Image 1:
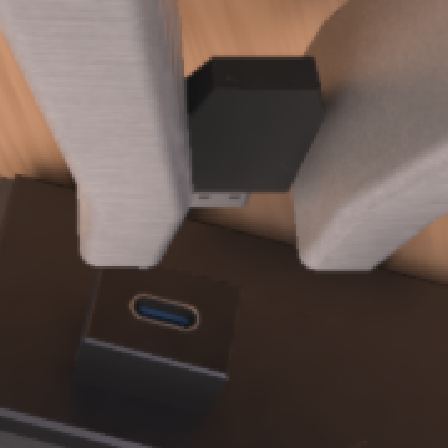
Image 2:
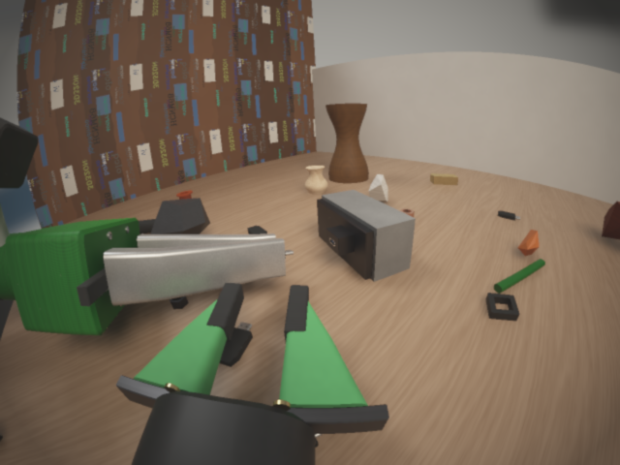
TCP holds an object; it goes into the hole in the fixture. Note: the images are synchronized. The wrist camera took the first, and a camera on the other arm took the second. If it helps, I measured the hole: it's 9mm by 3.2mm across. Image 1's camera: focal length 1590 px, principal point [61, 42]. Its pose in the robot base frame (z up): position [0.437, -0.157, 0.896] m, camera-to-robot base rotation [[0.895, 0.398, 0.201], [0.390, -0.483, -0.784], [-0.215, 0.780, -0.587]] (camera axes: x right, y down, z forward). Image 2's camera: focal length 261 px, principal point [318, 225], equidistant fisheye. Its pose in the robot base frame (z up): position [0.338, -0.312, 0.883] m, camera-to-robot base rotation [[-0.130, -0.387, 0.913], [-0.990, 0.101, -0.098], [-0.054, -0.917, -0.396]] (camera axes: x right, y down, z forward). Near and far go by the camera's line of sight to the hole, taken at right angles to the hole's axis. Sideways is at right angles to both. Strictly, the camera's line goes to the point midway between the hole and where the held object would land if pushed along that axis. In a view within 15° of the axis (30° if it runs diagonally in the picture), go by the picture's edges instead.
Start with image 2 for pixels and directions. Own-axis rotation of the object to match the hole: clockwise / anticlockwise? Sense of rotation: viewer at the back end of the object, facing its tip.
clockwise
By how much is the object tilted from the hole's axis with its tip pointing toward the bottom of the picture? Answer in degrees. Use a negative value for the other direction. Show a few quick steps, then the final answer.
Tip at [291, 251]
10 mm back along its center line: [278, 253]
If it were straight, that would be at [278, 255]
The difference has a component of 1.3 px toward the top of the picture
At about 1.44 px/mm, that's 1.3 / 1.44 = 0.9 mm
Its back end leans asin(0.9 / 10) = 5° that way, so its tip points toward the bottom of the picture
Final answer: +5
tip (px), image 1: [214, 198]
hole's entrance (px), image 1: [165, 312]
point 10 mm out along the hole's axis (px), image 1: [179, 279]
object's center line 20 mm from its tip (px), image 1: [243, 125]
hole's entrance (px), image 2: [332, 242]
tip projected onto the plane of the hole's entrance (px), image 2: [332, 241]
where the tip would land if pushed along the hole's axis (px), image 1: [166, 312]
